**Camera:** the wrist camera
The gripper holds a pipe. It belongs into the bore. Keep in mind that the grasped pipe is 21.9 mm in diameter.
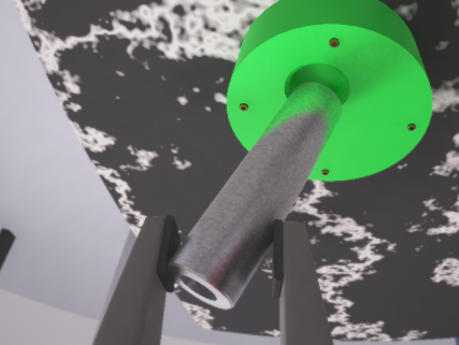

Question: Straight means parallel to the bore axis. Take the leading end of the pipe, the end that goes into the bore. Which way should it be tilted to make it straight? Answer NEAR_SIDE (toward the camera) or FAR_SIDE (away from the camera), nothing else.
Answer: NEAR_SIDE

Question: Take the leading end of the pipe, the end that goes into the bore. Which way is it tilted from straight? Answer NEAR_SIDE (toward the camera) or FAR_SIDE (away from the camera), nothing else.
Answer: FAR_SIDE

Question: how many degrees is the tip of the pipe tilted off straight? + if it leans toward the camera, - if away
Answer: -2°

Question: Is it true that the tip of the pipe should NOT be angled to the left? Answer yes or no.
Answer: no

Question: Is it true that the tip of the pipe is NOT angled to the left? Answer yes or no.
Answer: yes

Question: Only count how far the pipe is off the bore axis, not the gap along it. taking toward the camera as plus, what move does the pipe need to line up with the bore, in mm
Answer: +3.0 mm

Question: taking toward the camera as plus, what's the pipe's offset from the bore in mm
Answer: -3.0 mm

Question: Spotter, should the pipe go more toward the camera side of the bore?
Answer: Yes
